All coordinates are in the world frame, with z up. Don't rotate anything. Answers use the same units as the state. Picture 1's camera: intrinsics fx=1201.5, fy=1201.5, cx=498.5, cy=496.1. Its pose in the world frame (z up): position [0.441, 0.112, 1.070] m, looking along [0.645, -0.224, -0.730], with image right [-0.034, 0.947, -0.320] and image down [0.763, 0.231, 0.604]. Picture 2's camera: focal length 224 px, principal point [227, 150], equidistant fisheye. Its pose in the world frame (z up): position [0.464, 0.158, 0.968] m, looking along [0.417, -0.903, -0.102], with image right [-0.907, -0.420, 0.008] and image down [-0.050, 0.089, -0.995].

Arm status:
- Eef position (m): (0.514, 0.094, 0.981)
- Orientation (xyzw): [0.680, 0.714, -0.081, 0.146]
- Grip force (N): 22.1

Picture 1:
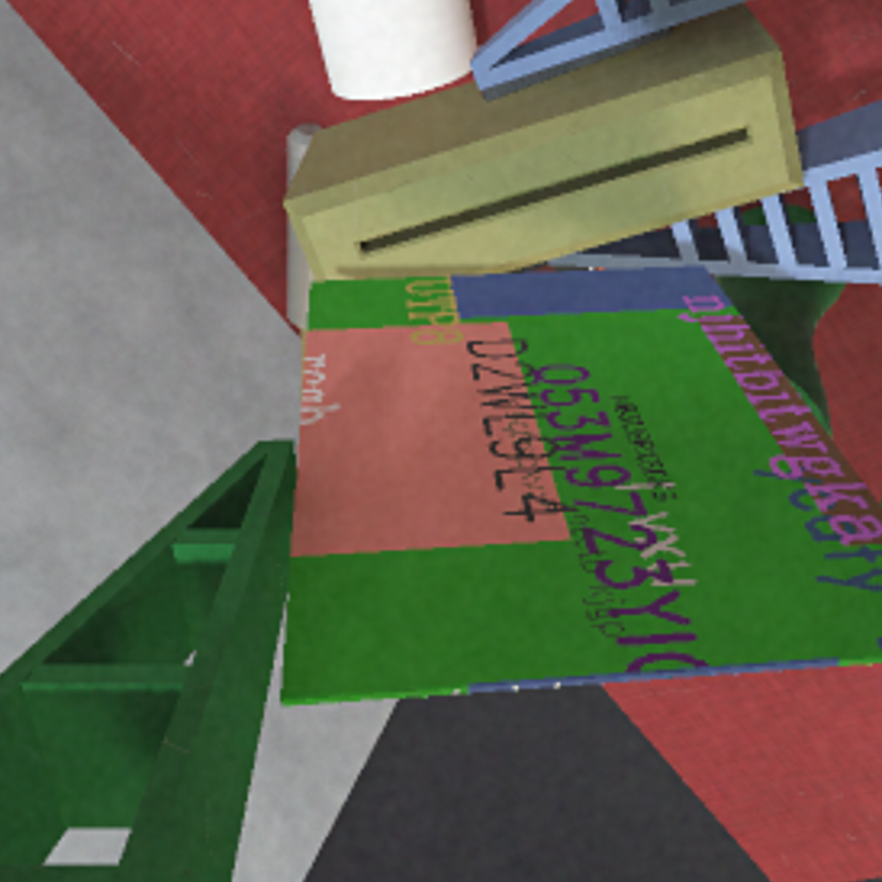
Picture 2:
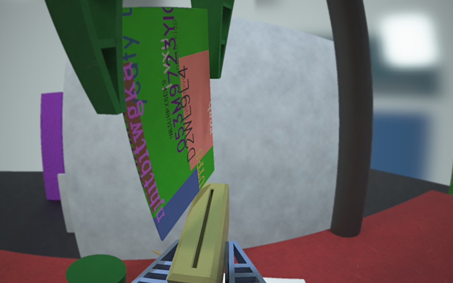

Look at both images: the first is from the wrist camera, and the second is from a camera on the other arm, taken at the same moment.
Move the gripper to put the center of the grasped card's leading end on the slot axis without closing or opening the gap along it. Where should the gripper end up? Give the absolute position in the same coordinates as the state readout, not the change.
(0.504, 0.098, 0.978)
